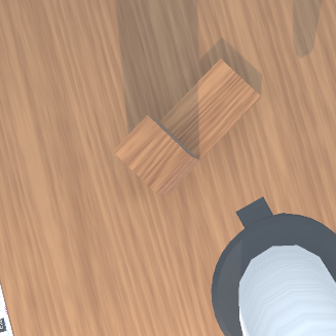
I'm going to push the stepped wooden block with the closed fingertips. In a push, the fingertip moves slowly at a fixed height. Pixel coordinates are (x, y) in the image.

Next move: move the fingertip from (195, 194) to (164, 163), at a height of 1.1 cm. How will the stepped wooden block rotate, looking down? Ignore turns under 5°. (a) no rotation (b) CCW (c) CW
c
